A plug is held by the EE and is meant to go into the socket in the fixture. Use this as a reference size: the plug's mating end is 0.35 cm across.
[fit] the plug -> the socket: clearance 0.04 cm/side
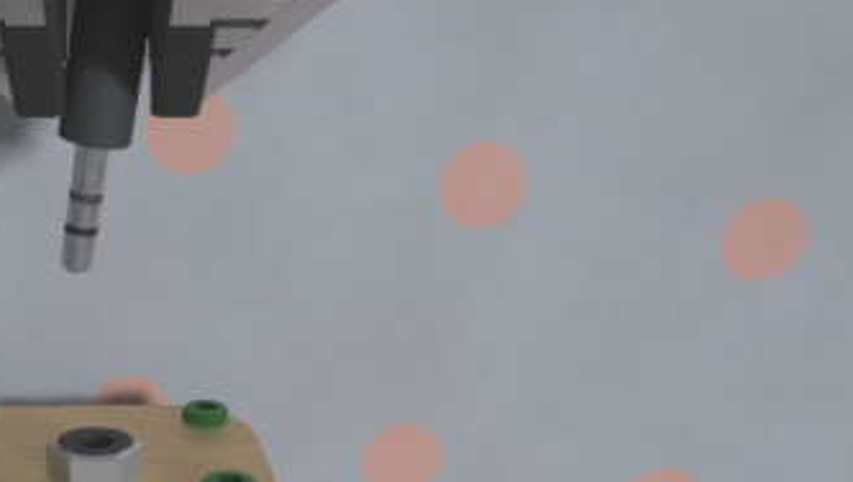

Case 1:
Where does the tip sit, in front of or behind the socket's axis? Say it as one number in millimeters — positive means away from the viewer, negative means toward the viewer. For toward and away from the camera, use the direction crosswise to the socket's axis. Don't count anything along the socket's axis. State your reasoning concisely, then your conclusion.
Tip at [75, 268], socket at [94, 441]
Gap along the axis ≈ 17.5 mm
Pushed straight in, it lands at [77, 421]
Its miss has a component of 19.4 px away from the viewer
Scale that way ≈ 3.35 px/mm
Offset = 19.4 / 3.35 = 5.8 mm
So: +5.8
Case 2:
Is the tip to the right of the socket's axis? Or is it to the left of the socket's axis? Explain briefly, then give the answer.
Tip at [75, 268], socket at [94, 441]
Gap along the axis ≈ 17.5 mm
Pushed straight in, it lands at [77, 421]
Its miss has a component of 17.3 px to the left
Scale that way ≈ 9.13 px/mm
Offset = 17.3 / 9.13 = 1.9 mm
So: left
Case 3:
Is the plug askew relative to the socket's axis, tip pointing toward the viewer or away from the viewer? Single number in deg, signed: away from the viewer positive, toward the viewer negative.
+9
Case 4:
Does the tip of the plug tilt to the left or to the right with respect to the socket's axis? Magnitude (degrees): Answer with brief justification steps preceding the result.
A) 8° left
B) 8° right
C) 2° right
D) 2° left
Tip at [75, 268]
20 mm back along its center line: [103, 78]
If it were straight, that would be at [73, 73]
The difference has a component of 29.7 px to the right
At about 10.07 px/mm, that's 29.7 / 10.07 = 2.9 mm
Its rear end leans asin(2.9 / 20) = 8° that way, so its tip points to the left
So: A
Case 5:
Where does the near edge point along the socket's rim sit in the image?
[95, 448]
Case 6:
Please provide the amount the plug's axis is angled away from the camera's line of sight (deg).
69
